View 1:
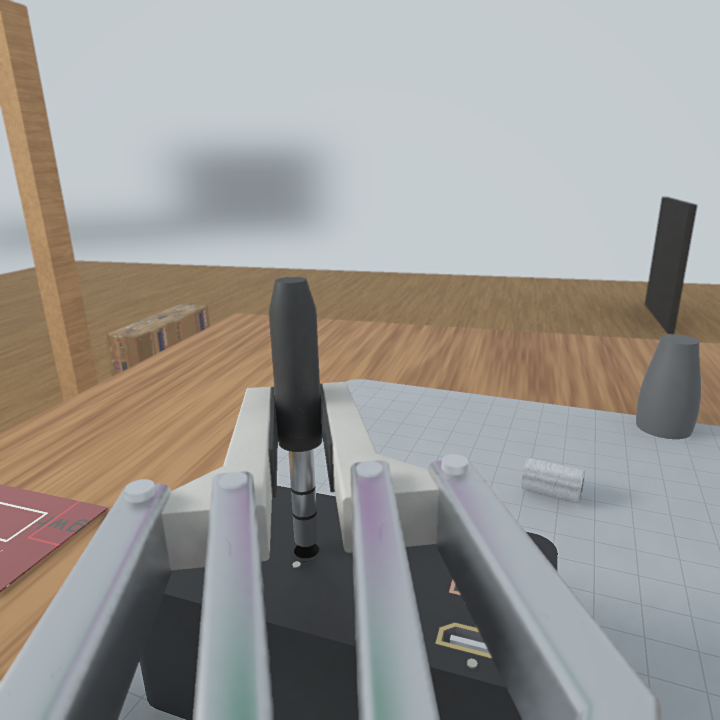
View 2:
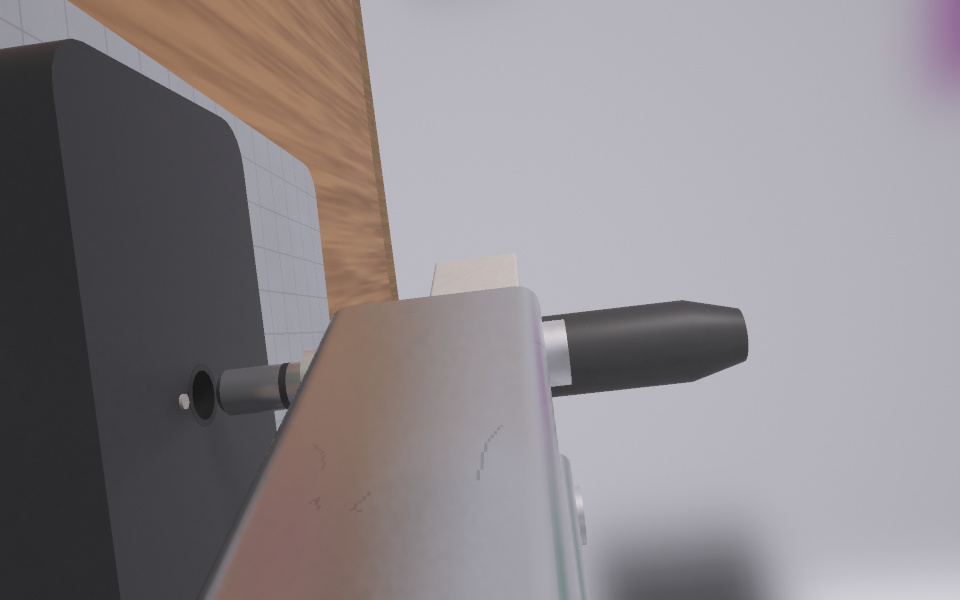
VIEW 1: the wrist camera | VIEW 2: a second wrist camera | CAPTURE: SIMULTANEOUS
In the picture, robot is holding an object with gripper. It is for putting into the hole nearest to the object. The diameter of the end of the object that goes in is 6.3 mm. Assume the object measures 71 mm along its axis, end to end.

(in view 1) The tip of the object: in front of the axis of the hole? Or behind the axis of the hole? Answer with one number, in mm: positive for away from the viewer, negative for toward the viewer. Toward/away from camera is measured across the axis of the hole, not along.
0

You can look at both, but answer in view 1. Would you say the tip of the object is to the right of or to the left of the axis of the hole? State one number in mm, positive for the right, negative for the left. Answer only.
0
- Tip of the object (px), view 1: [306, 541]
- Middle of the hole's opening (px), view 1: [306, 550]
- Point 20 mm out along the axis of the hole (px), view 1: [302, 485]
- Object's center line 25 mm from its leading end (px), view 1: [301, 459]
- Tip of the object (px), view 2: [222, 393]
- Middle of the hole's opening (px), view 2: [203, 395]
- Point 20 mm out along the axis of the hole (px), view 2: [345, 379]
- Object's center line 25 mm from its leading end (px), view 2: [401, 373]
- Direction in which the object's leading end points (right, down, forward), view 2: [-0.99, 0.12, 0.06]
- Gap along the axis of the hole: 3 mm
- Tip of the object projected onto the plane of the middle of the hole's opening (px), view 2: [203, 395]
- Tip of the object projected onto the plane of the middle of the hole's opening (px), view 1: [307, 550]
